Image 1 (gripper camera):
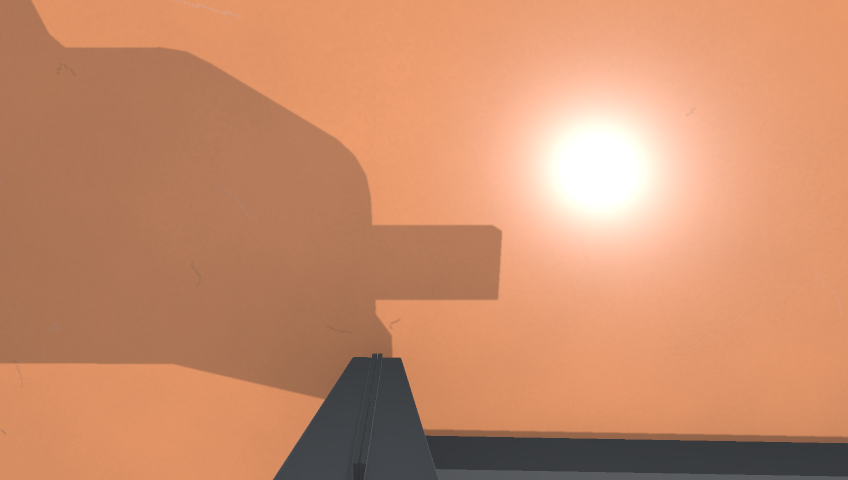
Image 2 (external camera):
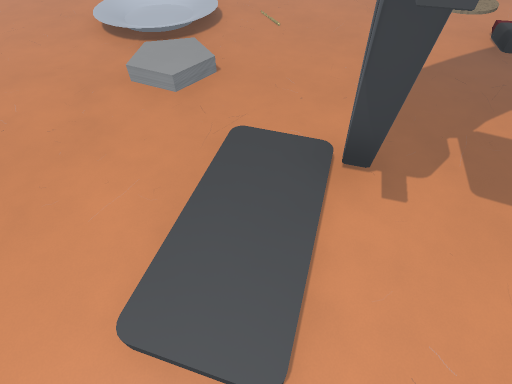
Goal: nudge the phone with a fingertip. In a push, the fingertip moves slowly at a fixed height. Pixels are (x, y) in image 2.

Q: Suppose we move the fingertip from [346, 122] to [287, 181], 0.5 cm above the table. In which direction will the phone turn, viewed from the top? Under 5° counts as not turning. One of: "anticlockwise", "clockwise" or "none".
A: none
